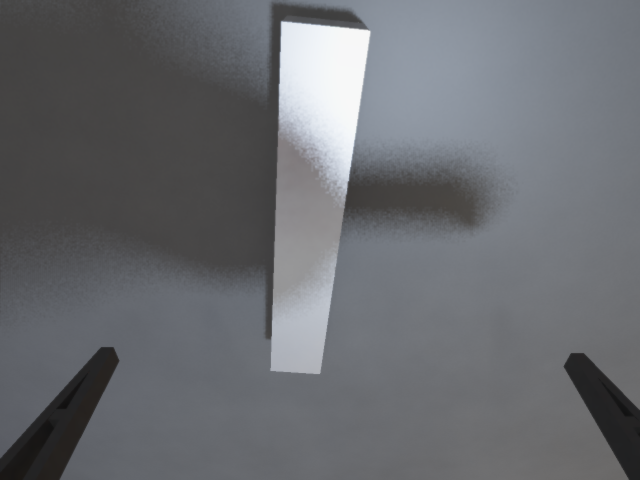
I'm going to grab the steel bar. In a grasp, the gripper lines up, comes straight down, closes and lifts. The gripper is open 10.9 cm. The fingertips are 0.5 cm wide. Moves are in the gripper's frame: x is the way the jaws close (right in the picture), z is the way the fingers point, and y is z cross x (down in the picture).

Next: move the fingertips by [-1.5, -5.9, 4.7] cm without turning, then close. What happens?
It's held firmly, and lifts cleanly.

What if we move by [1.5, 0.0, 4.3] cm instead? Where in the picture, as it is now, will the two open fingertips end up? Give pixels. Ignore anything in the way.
[218, 250] and [546, 254]

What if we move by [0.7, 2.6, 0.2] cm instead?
[170, 408] and [556, 413]
